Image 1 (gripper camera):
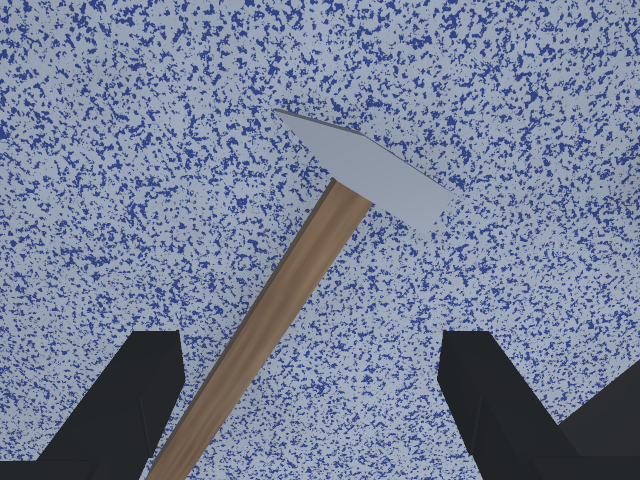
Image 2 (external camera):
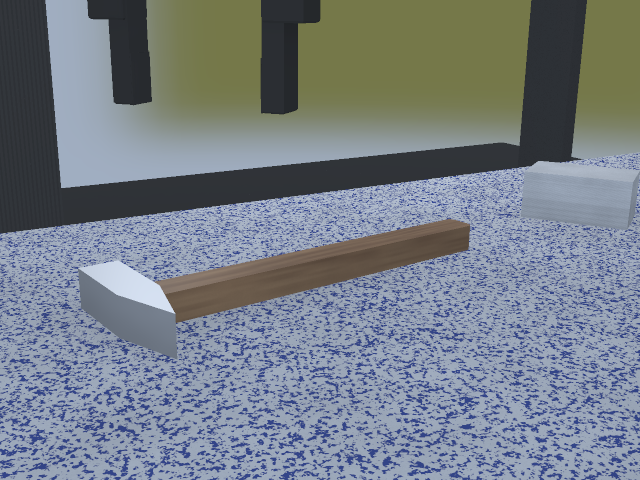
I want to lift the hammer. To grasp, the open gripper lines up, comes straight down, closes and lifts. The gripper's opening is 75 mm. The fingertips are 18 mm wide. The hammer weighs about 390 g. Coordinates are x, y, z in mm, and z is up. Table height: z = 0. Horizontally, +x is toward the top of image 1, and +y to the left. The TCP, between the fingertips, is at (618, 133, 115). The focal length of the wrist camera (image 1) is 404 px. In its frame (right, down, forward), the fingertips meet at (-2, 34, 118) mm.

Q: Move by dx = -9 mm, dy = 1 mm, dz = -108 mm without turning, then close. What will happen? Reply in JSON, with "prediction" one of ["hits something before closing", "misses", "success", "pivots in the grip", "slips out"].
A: {"prediction": "success"}
